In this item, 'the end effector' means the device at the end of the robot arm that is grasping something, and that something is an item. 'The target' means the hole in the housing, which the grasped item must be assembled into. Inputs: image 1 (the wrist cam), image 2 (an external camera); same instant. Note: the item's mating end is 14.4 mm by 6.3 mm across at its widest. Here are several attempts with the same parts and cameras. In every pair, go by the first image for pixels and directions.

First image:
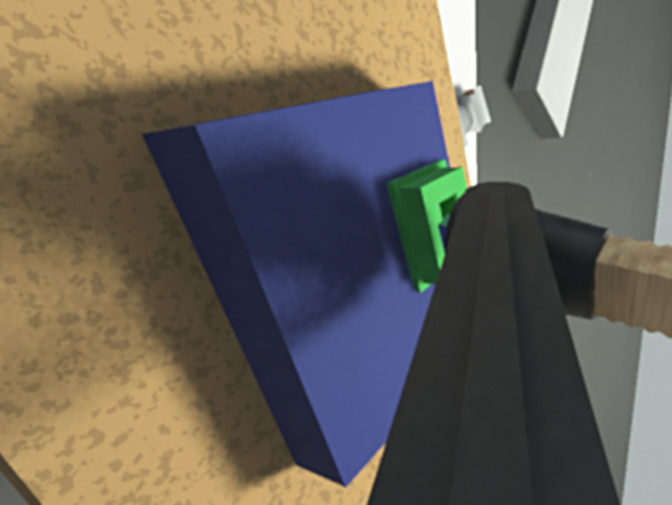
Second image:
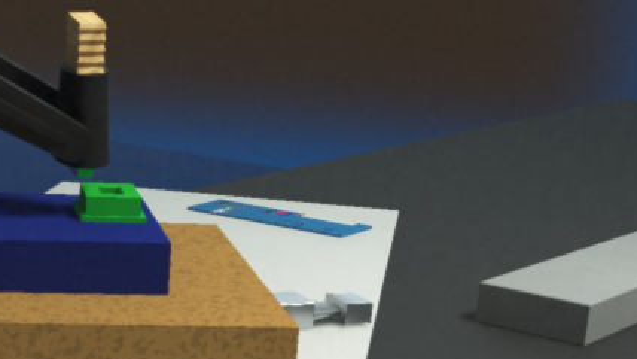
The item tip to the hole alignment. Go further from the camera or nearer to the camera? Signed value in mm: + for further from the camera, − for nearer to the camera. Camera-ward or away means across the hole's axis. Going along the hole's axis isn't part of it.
12
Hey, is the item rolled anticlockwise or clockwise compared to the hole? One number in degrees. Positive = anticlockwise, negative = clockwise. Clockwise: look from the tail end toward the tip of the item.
12
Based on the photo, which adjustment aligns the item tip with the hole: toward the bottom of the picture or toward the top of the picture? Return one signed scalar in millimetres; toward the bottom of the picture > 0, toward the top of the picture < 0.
-4

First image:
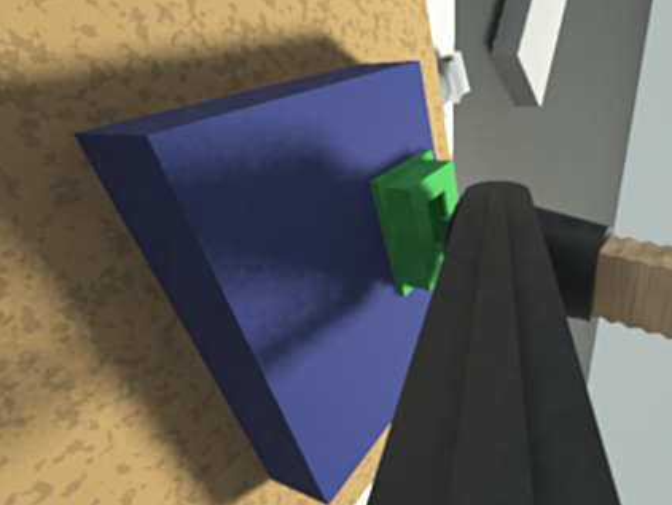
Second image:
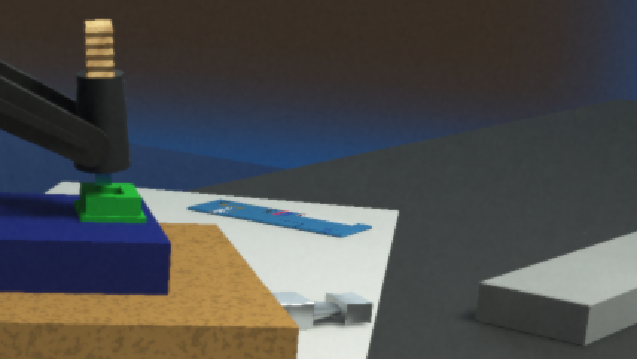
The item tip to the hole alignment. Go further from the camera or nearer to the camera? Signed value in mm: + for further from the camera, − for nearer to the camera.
2
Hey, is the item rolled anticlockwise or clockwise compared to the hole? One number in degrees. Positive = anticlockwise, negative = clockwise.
-4
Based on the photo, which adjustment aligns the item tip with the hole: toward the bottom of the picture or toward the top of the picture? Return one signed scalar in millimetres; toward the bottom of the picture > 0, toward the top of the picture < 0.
-4

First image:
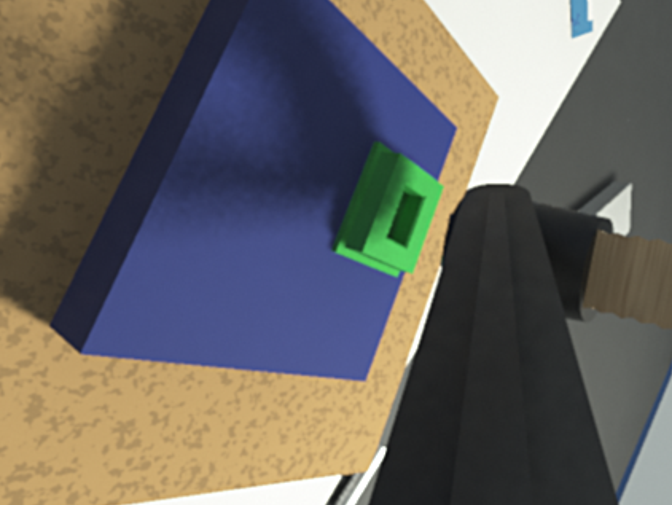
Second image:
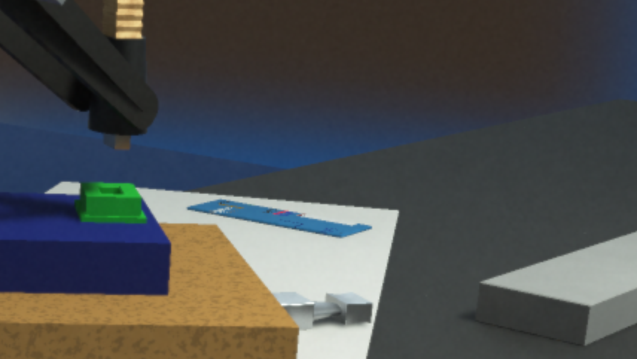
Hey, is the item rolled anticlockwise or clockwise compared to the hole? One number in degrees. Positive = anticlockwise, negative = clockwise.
13
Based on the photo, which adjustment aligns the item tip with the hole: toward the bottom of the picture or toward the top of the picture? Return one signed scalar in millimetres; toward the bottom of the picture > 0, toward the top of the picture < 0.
-4
